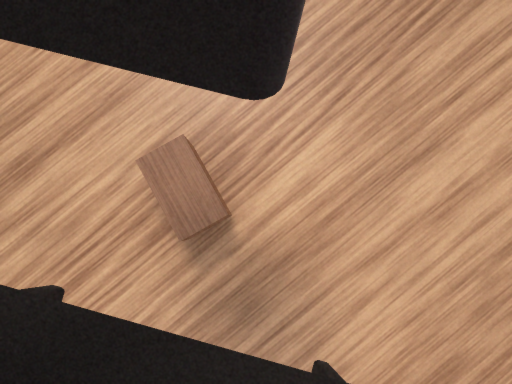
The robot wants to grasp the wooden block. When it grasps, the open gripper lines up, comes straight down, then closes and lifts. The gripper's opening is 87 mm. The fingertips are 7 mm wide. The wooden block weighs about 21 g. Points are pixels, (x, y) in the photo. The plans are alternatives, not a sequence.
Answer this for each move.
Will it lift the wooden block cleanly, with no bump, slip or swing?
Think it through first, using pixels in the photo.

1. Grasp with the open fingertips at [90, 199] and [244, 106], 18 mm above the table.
Way in: clear.
The fingers overlap it by 16 mm from their tips.
Width at the pads: 23 mm
Once gripped, the pads press on it head-on.
Weight: about 21 g
Center of mass: [187, 190], 20 mm horizontally from the middle of where it's gripped
The pads can hold that.
Answer: Yes

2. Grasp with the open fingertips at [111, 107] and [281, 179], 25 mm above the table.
Way in: clear.
The fingers overlap it by 9 mm from their tips.
They meet a corner or a slope.
That's too steep for friction to hold.
Answer: No

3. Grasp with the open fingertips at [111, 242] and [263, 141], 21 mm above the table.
Way in: clear.
The fingers overlap it by 13 mm from their tips.
Width at the pads: 24 mm
Once gripped, the pads press on it head-on.
Weight: about 21 g
Center of mass: [187, 190], 2 mm horizontally from the middle of where it's gripped
The pads can hold that.
Answer: Yes

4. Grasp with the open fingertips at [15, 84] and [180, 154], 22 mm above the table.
Way in: a finger hits the wooden block at [180, 145].
Answer: No

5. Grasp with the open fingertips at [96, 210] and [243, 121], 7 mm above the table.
Way in: clear.
The fingers overlap it by 27 mm from their tips.
Width at the pads: 24 mm
Once gripped, the pads press on it head-on.
Weight: about 21 g
Center of mass: [187, 190], 17 mm horizontally from the middle of where it's gripped
The pads can hold that.
Answer: Yes

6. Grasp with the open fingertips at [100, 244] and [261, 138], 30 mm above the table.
Way in: clear.
The fingers overlap it by 4 mm from their tips.
Width at the pads: 24 mm
Once gripped, the pads press on it head-on.
Weight: about 21 g
Center of mass: [187, 190], 1 mm horizontally from the middle of where it's gripped
The pads can hold that.
Answer: Yes

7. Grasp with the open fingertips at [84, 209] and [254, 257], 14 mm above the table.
Way in: clear.
The fingers overlap it by 20 mm from their tips.
They meet a corner or a slope.
That's too steep for friction to hold.
Answer: No

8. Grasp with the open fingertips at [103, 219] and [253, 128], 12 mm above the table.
Way in: clear.
The fingers overlap it by 22 mm from their tips.
Width at the pads: 24 mm
Once gripped, the pads press on it head-on.
Weight: about 21 g
Center of mass: [187, 190], 10 mm horizontally from the middle of where it's gripped
The pads can hold that.
Answer: Yes
